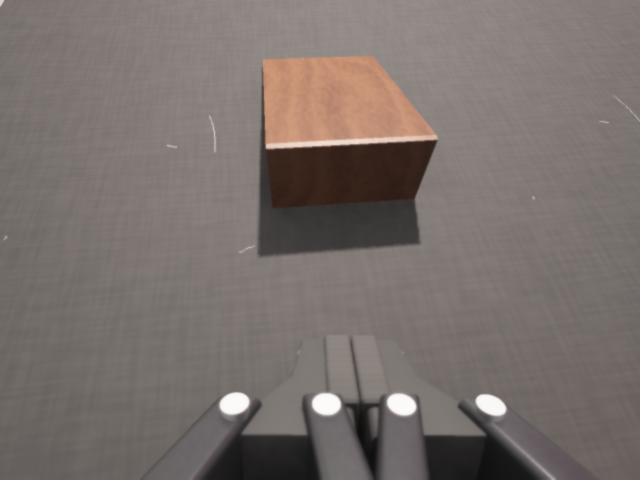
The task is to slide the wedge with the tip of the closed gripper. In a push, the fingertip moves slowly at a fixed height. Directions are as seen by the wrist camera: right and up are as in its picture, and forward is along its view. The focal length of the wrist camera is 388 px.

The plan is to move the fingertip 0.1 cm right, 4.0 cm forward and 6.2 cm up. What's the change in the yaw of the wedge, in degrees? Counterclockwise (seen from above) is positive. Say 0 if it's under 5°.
0

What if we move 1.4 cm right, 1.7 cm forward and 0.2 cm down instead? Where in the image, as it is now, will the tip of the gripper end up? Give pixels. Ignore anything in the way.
(393, 363)

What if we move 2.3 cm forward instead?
(341, 349)
